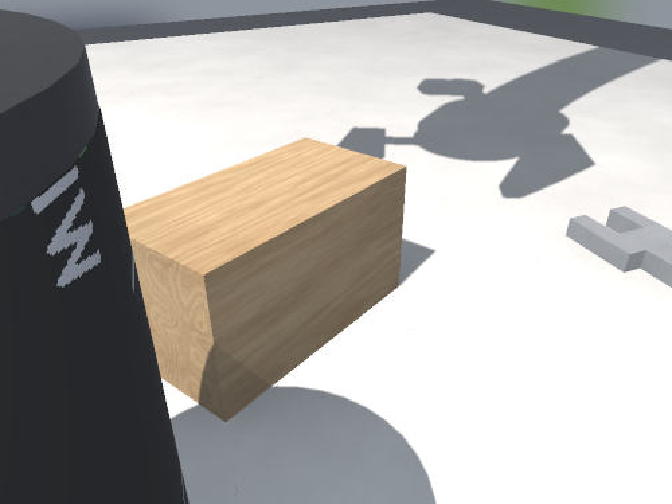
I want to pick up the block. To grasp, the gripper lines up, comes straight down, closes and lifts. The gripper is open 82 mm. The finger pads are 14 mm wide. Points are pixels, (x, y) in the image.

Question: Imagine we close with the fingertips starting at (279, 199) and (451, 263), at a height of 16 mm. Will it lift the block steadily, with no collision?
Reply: Yes
